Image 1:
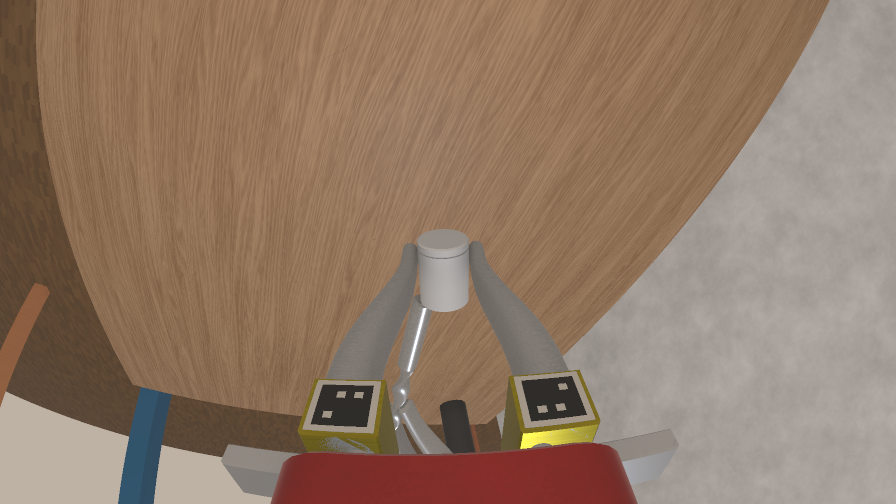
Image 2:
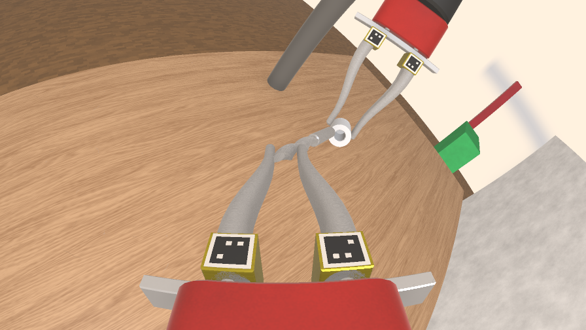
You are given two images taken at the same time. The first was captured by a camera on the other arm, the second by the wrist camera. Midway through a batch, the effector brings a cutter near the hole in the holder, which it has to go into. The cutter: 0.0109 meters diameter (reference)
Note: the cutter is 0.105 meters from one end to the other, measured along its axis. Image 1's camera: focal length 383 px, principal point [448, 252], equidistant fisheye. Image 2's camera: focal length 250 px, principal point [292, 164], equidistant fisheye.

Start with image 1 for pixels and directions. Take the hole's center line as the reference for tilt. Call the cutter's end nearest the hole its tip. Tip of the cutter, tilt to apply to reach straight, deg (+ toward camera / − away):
-3°

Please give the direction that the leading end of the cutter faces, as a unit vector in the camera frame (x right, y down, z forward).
[0.24, -0.86, -0.45]

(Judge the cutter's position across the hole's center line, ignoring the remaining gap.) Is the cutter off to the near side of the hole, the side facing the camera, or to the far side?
far

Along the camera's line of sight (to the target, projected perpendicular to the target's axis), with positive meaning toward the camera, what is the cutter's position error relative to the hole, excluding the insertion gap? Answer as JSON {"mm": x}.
{"mm": -1.9}

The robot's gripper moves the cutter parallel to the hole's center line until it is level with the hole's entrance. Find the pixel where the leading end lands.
[423, 297]

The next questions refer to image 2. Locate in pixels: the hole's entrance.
[339, 135]

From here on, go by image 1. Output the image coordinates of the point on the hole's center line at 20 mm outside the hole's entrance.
[445, 330]

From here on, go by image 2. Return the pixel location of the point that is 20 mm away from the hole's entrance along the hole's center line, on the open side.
[338, 141]

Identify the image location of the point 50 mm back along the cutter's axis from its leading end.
[311, 141]

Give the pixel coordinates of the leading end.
[330, 132]

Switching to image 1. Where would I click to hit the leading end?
[423, 299]

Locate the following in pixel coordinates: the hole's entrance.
[444, 298]

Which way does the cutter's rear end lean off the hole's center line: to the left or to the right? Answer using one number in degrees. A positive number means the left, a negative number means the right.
15

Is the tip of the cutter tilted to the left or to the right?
The tip is tilted to the right.

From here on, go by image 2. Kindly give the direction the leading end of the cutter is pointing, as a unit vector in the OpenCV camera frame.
[0.44, -0.27, 0.86]

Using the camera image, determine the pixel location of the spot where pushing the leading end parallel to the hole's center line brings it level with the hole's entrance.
[330, 131]

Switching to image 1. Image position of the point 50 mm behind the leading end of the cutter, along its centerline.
[405, 368]
